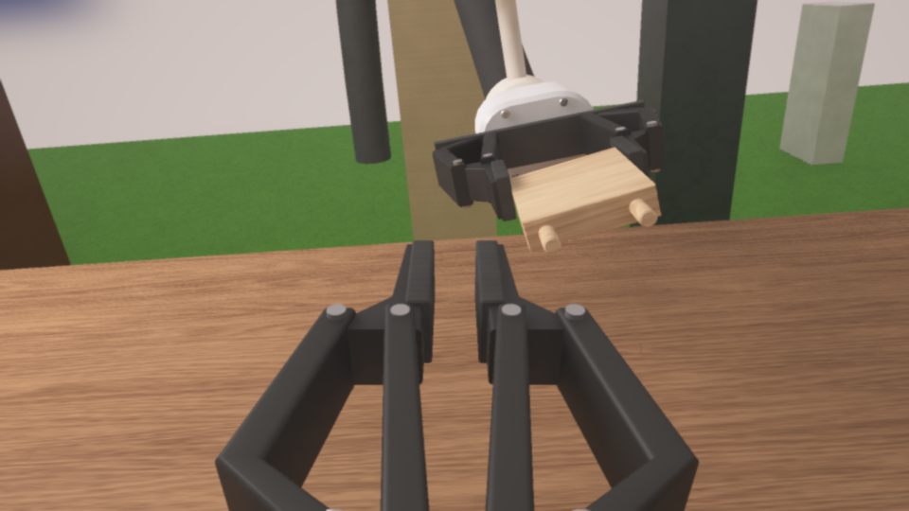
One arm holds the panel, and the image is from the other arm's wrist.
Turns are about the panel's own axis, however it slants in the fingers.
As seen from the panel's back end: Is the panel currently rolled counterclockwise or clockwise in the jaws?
clockwise
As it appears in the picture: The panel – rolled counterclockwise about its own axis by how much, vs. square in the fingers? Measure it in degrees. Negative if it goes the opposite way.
+6
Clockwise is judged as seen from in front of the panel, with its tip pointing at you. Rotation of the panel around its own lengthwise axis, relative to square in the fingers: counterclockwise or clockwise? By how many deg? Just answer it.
counterclockwise, 6°
